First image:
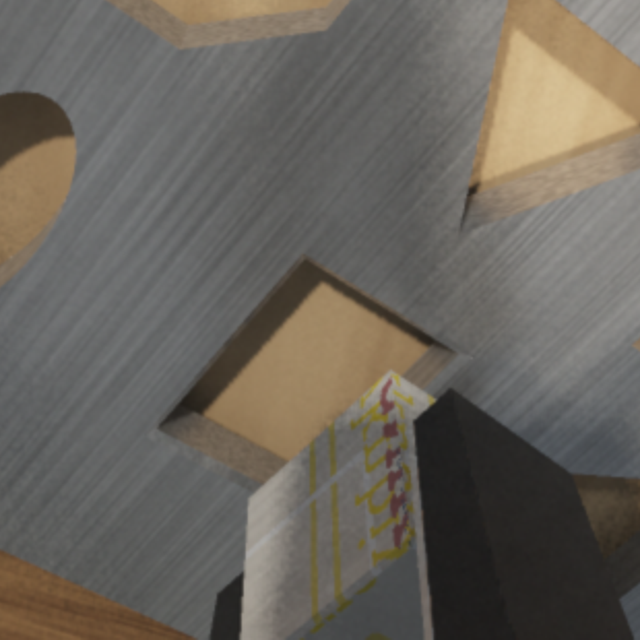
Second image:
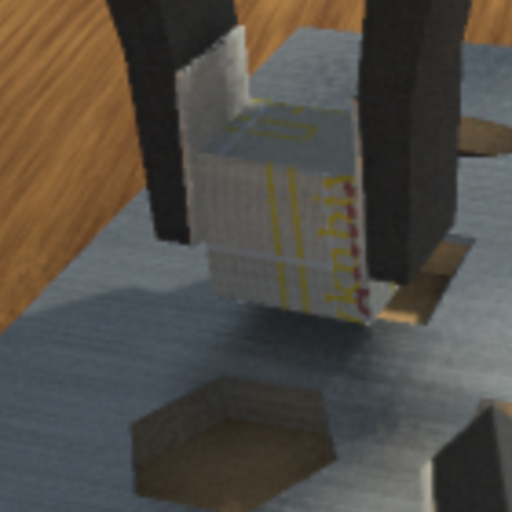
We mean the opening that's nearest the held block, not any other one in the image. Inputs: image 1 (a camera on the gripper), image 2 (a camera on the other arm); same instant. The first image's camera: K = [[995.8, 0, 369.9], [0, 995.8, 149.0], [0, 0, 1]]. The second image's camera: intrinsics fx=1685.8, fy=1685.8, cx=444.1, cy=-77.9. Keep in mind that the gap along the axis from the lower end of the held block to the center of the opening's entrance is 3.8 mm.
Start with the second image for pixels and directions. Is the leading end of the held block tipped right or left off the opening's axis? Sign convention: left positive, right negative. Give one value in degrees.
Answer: -1
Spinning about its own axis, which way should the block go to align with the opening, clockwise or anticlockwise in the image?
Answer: It should go anticlockwise.
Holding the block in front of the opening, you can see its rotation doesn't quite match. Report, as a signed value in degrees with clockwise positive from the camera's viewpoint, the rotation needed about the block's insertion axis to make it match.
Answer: -4 degrees
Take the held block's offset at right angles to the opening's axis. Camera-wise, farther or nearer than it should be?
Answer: Nearer
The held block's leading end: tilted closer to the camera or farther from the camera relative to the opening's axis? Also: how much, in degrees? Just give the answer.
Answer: farther, 1°
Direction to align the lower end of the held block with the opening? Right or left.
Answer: right
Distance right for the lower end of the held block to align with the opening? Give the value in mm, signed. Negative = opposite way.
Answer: 5
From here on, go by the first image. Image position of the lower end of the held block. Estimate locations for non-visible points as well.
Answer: (373, 466)
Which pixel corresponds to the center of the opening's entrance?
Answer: (305, 397)
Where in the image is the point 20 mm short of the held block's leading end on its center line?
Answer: (386, 624)
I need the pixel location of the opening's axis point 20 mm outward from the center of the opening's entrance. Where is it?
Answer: (302, 539)
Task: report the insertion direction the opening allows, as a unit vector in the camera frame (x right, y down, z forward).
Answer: [-0.04, -0.45, 0.89]
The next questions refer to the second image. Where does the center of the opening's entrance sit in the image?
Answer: (352, 265)
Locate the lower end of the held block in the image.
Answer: (317, 279)
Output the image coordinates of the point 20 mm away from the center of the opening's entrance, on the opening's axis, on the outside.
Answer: (342, 142)
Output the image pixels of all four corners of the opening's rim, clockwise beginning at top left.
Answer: (289, 216), (469, 239), (422, 320), (229, 291)
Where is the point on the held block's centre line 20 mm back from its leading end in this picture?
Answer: (303, 153)
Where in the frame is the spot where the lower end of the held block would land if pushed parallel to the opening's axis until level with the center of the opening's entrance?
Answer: (319, 302)
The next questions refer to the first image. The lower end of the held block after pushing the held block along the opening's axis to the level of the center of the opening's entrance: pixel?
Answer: (371, 442)
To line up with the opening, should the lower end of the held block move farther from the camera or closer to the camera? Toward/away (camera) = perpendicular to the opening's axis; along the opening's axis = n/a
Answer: closer
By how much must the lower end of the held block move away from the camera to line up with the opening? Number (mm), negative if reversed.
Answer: -7
